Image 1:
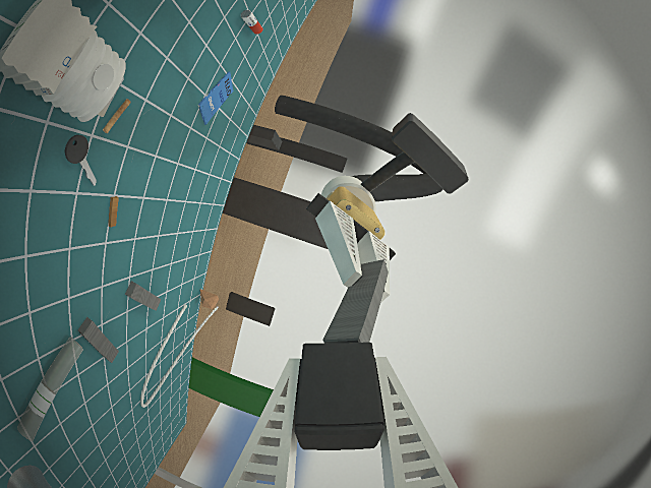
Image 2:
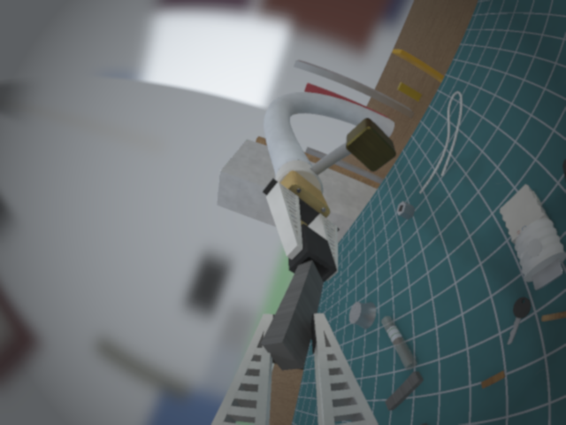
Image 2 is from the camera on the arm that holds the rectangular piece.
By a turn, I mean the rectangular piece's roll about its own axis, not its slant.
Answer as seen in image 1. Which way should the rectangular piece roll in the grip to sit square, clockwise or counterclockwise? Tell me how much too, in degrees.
counterclockwise, 27°
